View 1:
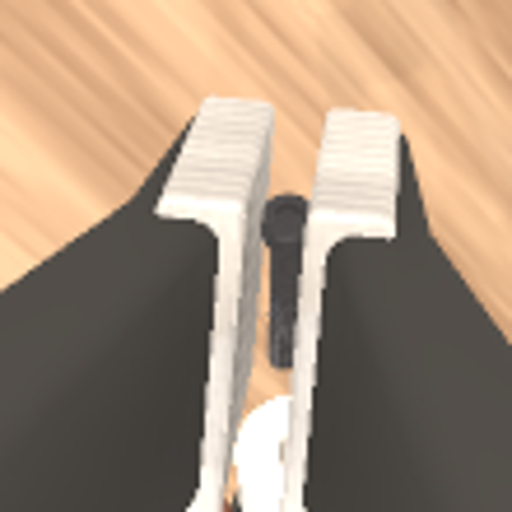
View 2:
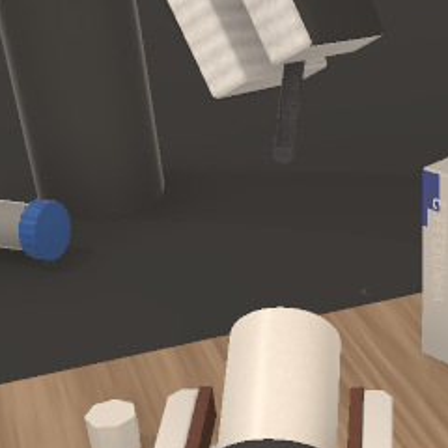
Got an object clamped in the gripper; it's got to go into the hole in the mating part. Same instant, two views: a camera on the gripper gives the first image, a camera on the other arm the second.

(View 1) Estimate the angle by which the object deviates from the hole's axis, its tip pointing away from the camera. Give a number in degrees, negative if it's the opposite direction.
0.5
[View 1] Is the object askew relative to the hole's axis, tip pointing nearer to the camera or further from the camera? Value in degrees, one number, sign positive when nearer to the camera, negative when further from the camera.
-0.5
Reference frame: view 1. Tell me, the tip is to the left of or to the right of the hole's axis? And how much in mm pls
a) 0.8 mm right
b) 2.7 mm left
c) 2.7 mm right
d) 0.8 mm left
d
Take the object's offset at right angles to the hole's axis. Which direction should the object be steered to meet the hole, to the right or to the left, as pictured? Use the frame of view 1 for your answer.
It should be steered to the right.
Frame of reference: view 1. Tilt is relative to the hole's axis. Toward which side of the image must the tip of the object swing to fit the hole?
Right
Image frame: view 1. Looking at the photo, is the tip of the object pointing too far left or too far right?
It's pointing too far left.
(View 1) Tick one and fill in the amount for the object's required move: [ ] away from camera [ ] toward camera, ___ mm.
Away from camera, 2.9 mm
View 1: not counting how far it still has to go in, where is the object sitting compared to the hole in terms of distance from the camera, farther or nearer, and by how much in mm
nearer, 2.9 mm
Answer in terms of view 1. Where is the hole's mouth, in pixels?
(295, 450)
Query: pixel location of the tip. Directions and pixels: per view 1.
(283, 357)
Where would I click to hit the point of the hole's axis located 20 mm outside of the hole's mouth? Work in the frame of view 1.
(291, 370)
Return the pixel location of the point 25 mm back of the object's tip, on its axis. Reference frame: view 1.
(288, 227)
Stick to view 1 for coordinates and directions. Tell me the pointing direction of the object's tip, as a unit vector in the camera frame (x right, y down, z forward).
[-0.06, 0.62, 0.78]
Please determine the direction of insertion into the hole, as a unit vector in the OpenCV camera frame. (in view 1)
[-0.02, 0.63, 0.78]
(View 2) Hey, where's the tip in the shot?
(282, 156)
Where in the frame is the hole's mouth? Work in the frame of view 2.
(285, 340)
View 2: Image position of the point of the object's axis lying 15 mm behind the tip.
(292, 79)
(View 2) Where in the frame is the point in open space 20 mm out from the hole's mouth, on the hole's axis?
(294, 217)
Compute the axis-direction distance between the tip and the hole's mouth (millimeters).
29.0 mm
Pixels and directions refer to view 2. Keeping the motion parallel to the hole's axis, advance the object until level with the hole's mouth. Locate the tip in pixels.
(267, 329)
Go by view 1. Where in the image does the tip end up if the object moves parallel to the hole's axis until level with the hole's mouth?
(290, 477)
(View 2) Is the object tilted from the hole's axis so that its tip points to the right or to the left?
Left
